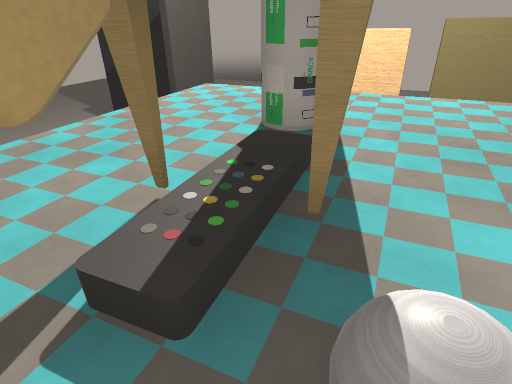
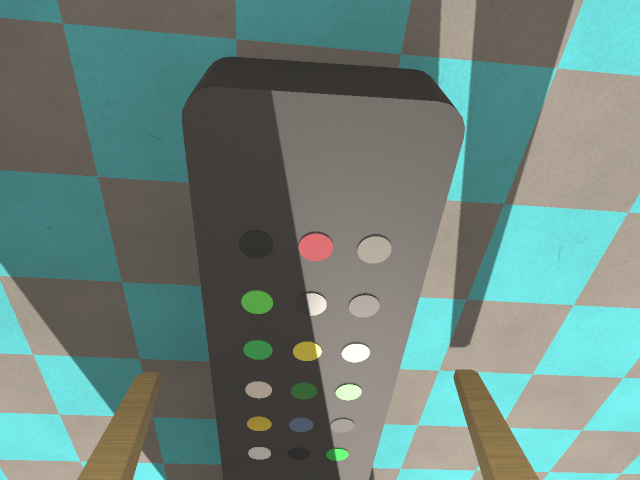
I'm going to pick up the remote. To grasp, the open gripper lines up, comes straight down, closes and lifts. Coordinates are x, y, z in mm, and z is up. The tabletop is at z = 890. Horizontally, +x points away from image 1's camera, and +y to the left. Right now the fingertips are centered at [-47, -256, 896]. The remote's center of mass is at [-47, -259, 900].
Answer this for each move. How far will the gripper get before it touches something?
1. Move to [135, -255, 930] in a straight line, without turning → About 49 mm
